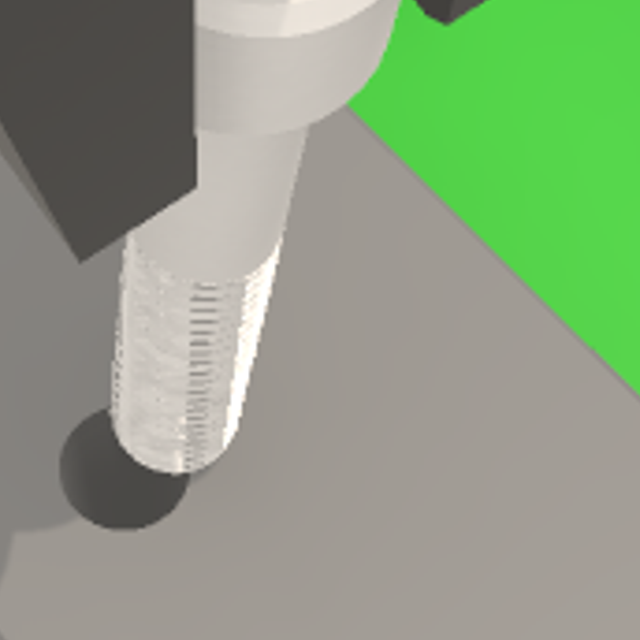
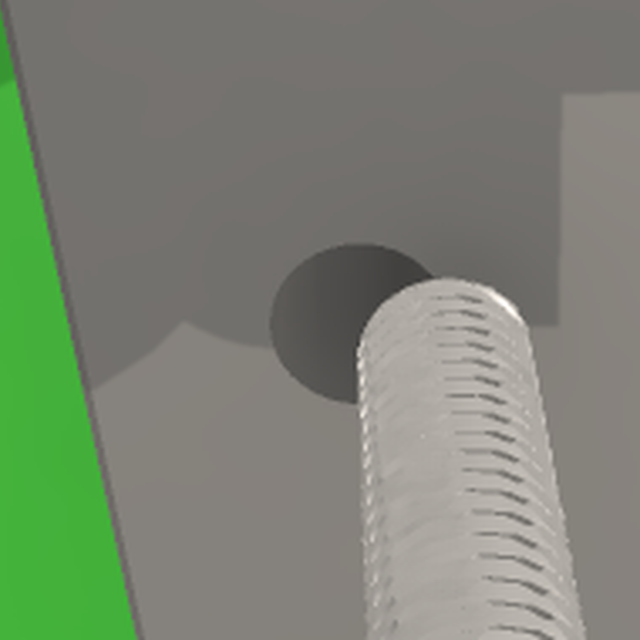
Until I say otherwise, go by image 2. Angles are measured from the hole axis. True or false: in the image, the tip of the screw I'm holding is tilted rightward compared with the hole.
False
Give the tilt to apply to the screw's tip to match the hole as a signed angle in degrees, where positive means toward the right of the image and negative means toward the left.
+5.0°
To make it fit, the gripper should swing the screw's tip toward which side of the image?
Right
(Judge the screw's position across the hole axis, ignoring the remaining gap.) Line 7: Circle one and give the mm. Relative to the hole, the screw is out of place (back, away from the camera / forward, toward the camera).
Forward, toward the camera, 1 mm
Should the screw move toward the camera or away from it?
away
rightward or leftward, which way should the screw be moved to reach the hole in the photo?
leftward
